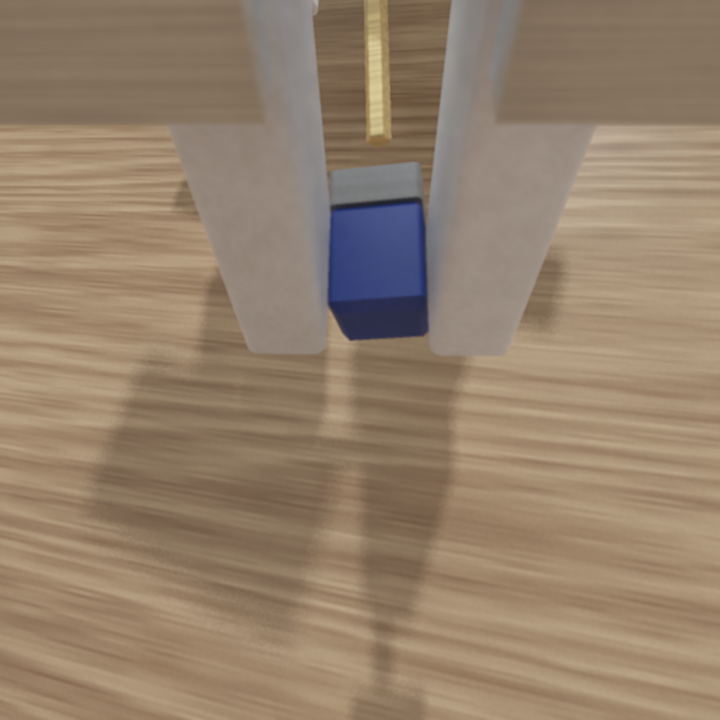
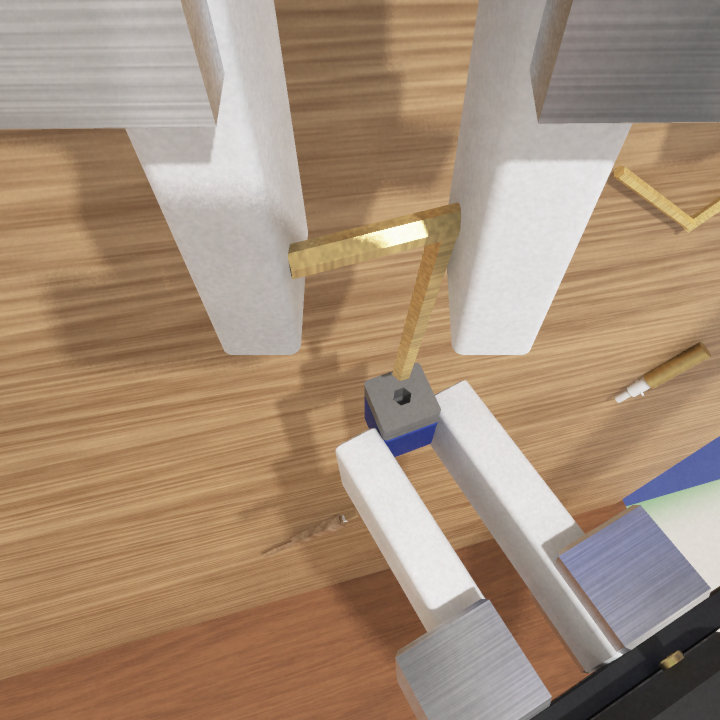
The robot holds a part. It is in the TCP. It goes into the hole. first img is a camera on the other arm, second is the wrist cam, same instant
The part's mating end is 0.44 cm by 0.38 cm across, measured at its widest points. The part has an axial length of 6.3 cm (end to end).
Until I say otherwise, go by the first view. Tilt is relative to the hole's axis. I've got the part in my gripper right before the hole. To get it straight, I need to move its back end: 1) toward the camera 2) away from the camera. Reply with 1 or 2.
2

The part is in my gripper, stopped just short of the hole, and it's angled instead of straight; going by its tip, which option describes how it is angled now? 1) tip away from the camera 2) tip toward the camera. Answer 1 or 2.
1

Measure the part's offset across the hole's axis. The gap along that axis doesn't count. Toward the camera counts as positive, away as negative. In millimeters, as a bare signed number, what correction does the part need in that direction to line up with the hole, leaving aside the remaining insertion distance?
1.4

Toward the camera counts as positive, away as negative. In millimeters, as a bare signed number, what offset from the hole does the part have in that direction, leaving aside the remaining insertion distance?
-1.4
